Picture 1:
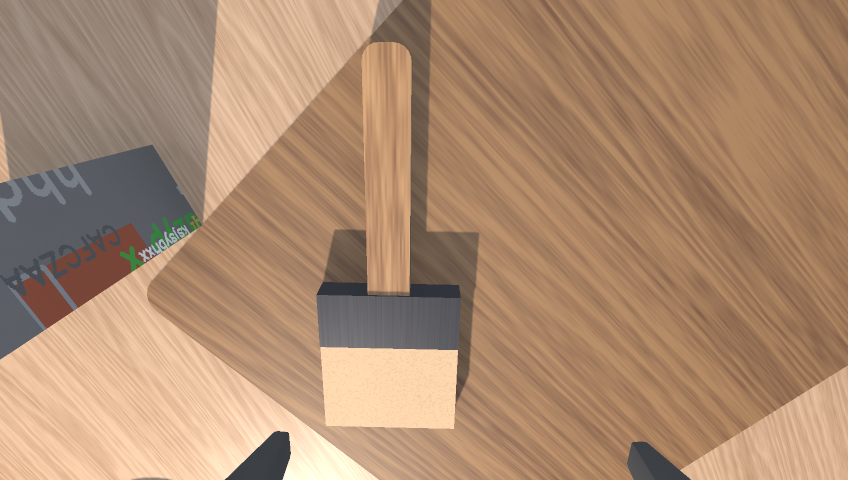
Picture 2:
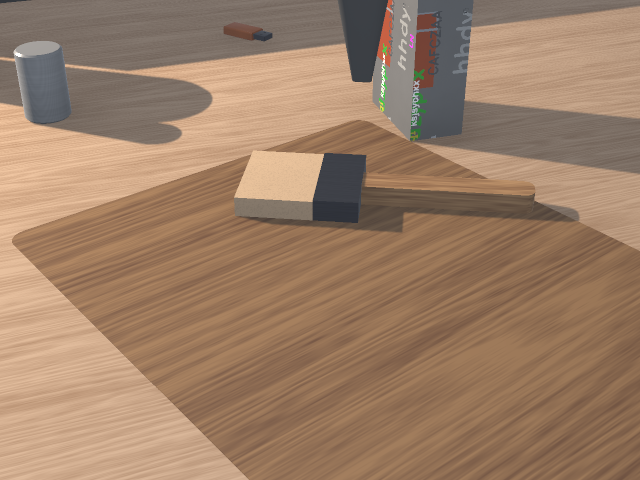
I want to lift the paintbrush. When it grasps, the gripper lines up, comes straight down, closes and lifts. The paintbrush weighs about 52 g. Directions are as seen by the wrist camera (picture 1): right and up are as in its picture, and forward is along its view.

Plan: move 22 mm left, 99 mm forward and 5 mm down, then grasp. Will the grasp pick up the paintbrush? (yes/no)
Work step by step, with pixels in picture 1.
Open fingertips: (305, 360) and (486, 365)
Their height above the table: 9 mm
Way in: clear.
The fingers overlap it by 3 mm from their tips.
Width at the pads: 61 mm
Once gripped, the pads press on it head-on.
Weight: about 52 g
Center of mass: (389, 302), 30 mm horizontally from the middle of where it's gripped
The pads can hold that.
Answer: yes
